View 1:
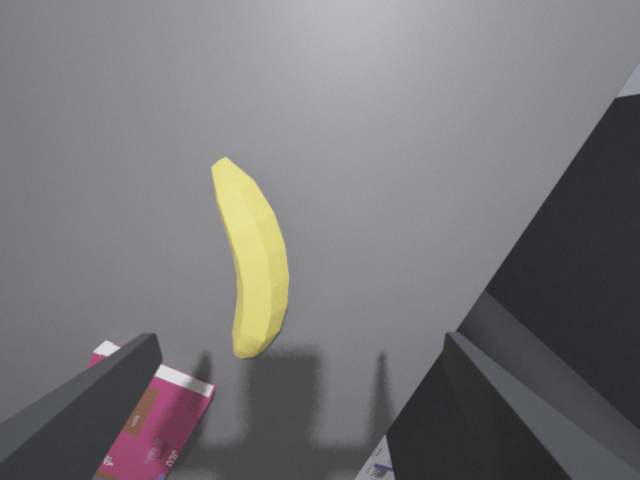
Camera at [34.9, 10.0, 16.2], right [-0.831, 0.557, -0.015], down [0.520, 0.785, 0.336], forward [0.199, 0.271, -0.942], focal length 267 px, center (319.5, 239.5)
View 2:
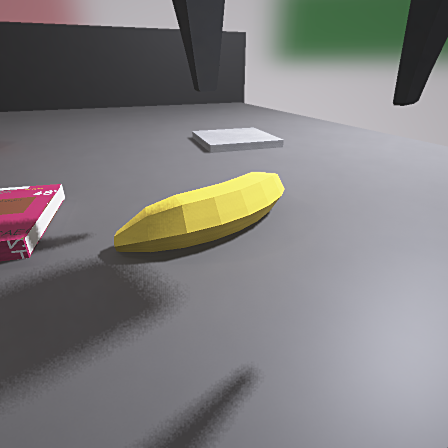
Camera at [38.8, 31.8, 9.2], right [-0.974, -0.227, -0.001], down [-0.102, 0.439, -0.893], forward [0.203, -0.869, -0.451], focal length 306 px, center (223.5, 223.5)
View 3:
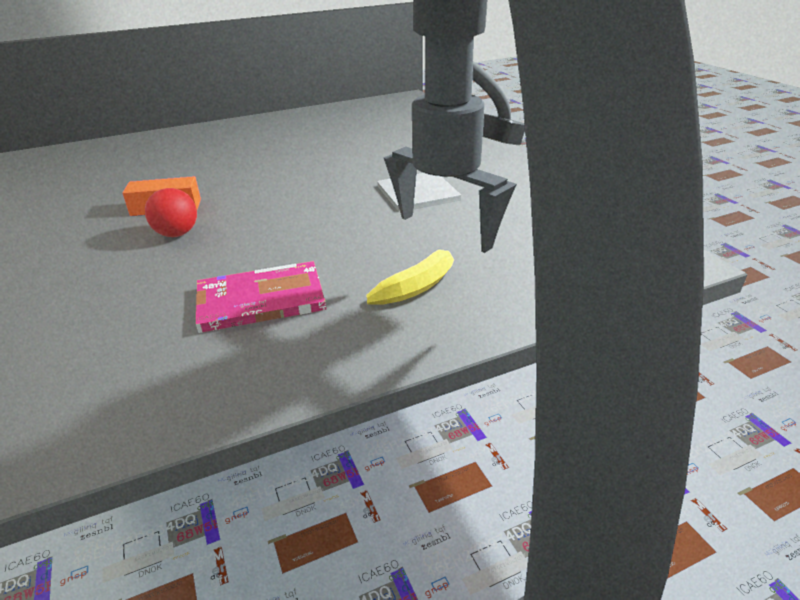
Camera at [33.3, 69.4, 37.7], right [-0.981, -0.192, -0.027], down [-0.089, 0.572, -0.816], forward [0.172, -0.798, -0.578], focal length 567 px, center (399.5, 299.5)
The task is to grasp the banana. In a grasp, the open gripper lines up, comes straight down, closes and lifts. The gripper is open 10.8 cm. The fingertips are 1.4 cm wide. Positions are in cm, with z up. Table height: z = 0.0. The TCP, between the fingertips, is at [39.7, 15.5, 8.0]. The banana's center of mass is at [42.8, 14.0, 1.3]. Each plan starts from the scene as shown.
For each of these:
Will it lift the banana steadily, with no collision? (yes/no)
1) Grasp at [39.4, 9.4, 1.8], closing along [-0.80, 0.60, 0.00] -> no
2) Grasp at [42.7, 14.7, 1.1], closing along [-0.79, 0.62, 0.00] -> yes
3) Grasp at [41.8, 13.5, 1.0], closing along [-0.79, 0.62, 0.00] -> yes
